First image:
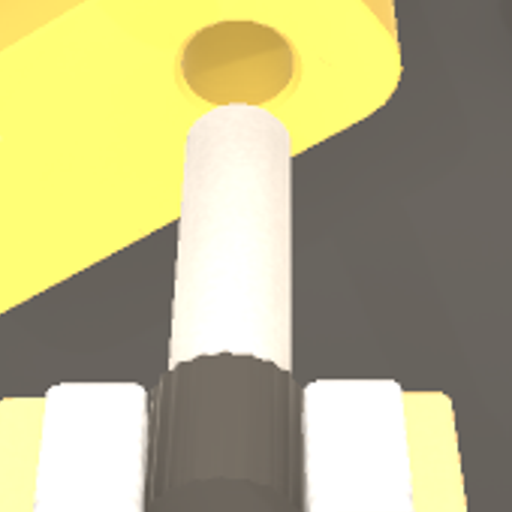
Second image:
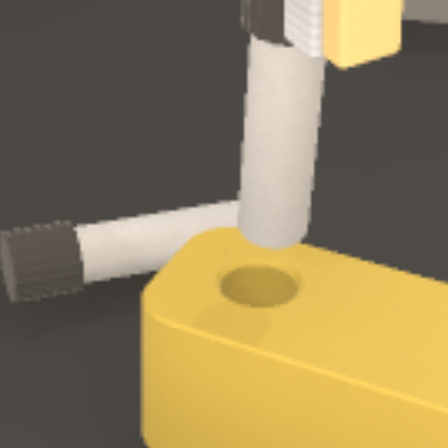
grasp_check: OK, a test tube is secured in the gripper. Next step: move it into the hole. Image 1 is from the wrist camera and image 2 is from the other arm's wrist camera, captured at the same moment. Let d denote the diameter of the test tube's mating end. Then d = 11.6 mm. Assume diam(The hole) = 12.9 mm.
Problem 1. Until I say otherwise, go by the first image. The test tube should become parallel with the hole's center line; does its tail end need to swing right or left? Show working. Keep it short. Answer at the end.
Tip at x=239, y=139
30 mm back along its center line: x=230, y=345
If it were straight, that would be at x=240, y=344
The difference has a component of 9.7 px left
At about 10.36 px/mm, that's 9.7 / 10.36 = 0.9 mm
Its tail end leans asin(0.9 / 30) = 2° that way, so its tip points right
=> Right
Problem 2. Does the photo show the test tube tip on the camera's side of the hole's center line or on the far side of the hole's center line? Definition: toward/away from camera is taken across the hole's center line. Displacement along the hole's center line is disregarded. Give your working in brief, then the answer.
The first image: tip at x=239, y=139, hole at x=237, y=70
The second image: tip at x=272, y=230, hole at x=259, y=282
Let g be the gap along the axis, d the offset away from the first image's camera, and s the offset to the right in the first image
s ≈ 0.1 mm
In the first image it looks 7.7 mm out along the axis: 0.63 g + 0.78 d = 7.7
In the second image it looks 1.6 mm across the axis (right is positive): 0.85 d - 0.53 s = 1.6
Solving: g = 9.8 mm, d = 1.9 mm
=> Far side
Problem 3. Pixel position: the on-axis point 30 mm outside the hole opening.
x=238, y=258
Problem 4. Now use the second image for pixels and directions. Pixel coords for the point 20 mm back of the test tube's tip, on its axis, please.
x=281, y=125
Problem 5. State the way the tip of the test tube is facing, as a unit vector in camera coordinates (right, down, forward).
[-0.01, 0.79, 0.61]
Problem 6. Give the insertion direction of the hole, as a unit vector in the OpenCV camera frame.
[0.01, 0.81, 0.59]
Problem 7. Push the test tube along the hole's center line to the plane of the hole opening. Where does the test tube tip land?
x=269, y=278
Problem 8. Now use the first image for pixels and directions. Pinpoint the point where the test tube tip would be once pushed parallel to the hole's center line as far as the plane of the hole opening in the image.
x=238, y=83
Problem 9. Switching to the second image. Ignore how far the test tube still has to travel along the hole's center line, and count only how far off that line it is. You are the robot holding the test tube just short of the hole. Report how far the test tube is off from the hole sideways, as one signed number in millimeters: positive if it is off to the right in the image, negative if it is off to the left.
+1.6 mm
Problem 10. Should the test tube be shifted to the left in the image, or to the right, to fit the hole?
It should be shifted to the left.
